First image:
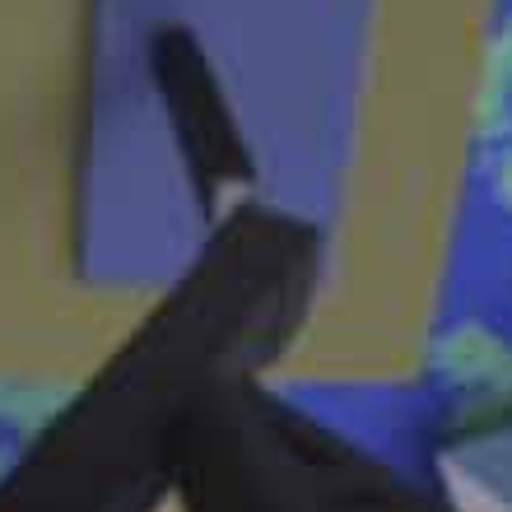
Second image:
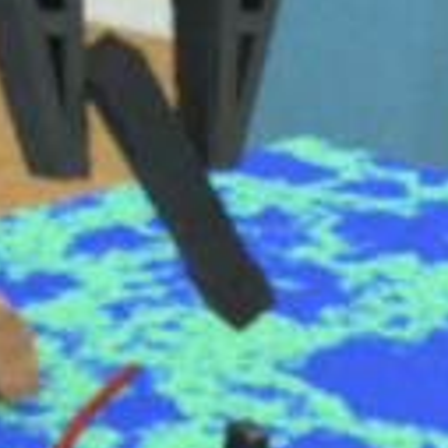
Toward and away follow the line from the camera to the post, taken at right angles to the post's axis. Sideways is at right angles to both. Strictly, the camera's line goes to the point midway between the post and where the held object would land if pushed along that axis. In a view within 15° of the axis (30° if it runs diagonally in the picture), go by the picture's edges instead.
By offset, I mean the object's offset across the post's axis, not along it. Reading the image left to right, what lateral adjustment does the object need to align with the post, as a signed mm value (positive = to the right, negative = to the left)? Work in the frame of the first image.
-2.2 mm
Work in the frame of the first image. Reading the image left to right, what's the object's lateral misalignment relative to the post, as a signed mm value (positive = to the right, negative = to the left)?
+2.2 mm
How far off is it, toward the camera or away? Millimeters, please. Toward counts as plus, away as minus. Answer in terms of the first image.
+4.5 mm
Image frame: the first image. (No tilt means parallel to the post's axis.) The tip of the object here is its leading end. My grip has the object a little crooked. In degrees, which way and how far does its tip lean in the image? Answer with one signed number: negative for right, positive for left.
-33°
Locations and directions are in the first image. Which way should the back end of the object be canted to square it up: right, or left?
It should be canted right.
